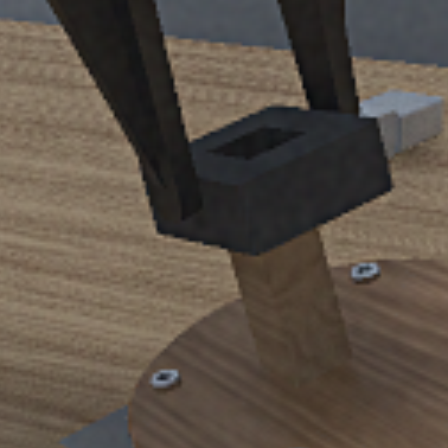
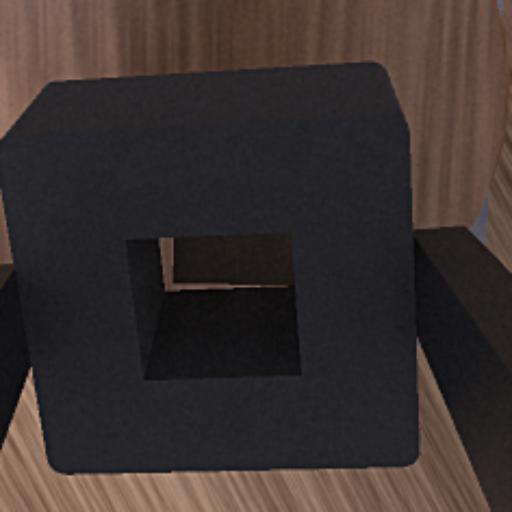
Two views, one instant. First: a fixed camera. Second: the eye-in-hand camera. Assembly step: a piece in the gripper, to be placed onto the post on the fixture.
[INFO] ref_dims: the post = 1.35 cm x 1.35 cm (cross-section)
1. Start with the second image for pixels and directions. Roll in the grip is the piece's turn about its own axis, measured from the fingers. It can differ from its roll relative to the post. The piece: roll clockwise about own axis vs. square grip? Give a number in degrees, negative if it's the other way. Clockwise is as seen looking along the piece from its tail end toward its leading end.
0

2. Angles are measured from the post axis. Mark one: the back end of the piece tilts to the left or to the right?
left

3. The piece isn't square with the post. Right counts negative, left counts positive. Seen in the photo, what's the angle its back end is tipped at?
4°

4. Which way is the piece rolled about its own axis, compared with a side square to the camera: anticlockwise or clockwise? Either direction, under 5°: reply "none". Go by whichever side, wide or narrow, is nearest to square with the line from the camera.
anticlockwise

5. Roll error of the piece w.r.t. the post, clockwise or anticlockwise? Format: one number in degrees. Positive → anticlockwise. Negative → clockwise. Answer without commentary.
6

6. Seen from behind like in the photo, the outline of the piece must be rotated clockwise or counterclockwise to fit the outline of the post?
clockwise

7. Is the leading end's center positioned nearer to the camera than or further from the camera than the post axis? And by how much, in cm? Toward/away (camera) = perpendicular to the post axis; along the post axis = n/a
0.14 cm nearer

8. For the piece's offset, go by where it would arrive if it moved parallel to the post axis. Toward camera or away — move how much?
1.4 mm away from the camera.

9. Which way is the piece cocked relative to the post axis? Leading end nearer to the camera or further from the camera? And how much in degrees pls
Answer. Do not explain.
6° nearer

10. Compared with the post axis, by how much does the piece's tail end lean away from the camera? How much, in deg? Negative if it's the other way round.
6

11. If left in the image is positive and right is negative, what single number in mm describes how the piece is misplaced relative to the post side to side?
+1.1 mm
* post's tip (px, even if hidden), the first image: [269, 228]
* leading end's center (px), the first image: [273, 211]
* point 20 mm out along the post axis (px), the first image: [244, 137]
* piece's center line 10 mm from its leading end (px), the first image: [261, 163]
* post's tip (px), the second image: [235, 226]
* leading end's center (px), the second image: [225, 227]
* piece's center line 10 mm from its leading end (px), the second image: [218, 280]
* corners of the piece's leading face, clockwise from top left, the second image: [39, 81], [387, 59], [399, 364], [84, 374]
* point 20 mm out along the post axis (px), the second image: [240, 319]
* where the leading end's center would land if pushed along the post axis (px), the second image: [225, 214]
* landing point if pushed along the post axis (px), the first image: [278, 227]

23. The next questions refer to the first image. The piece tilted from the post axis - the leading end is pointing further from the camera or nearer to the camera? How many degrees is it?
7° nearer

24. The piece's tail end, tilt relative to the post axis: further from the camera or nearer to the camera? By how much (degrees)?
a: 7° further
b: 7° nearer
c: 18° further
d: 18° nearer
a

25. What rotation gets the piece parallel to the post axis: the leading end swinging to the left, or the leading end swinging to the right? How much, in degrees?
1° right
